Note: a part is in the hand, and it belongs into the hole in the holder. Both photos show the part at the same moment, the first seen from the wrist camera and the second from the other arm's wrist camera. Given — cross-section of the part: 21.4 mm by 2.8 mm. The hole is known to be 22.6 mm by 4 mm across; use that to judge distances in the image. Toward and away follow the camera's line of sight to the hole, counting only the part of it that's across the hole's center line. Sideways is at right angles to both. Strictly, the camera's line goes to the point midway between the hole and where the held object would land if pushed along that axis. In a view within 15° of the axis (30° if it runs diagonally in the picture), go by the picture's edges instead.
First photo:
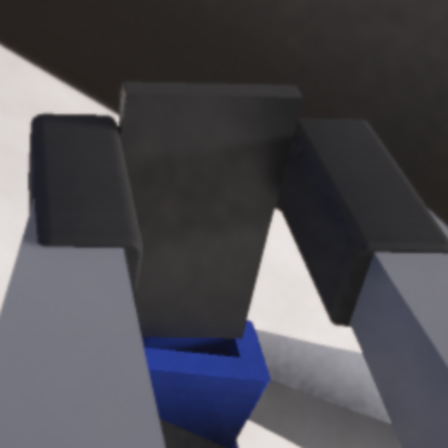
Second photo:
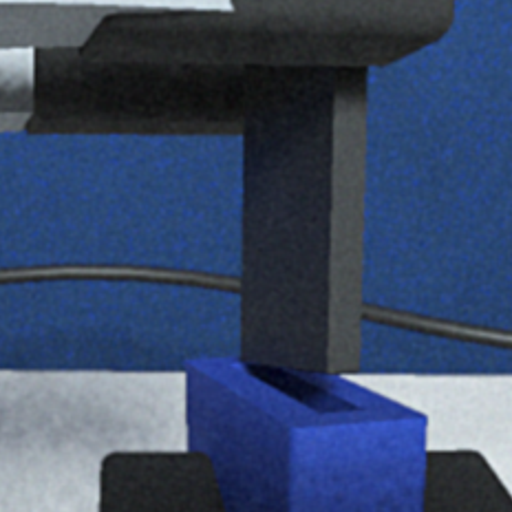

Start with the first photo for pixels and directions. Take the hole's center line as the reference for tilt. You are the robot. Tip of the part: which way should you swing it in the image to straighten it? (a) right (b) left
b
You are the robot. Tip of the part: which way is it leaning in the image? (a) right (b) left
a
